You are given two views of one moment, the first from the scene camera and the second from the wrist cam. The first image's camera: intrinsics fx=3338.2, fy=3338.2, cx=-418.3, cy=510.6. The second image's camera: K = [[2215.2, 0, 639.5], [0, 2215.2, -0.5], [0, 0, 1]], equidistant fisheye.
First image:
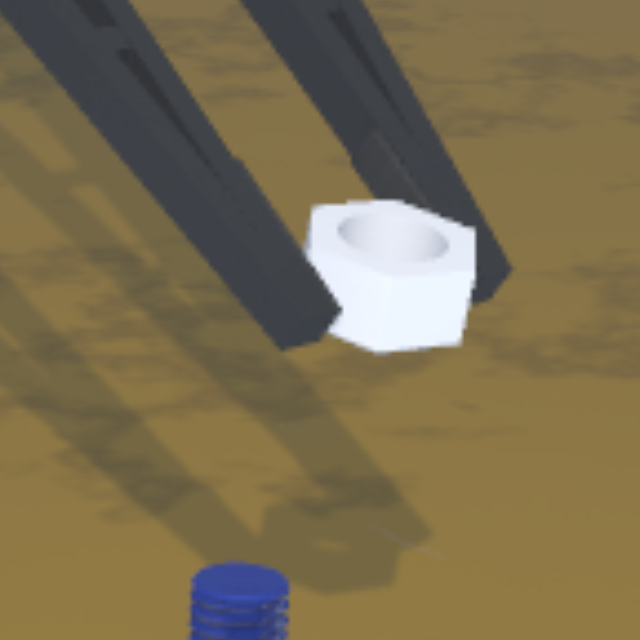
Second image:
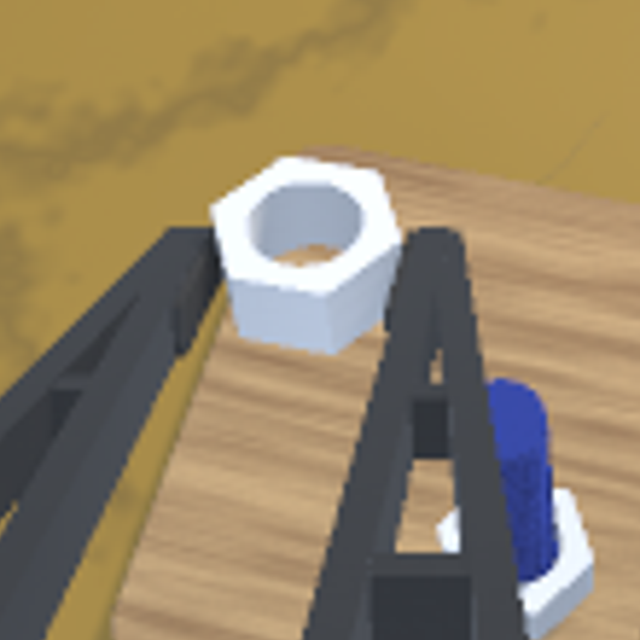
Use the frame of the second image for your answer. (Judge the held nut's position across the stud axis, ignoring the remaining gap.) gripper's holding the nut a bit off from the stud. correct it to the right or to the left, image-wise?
to the right
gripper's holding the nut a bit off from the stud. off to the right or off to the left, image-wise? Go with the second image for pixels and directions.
to the left
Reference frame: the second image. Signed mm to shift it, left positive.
-12.6 mm
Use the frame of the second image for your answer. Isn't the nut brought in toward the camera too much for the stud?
No
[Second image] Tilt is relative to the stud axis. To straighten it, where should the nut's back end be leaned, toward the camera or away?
It should be leaned toward the camera.
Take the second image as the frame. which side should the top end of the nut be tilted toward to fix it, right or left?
left
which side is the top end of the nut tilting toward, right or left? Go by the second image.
right
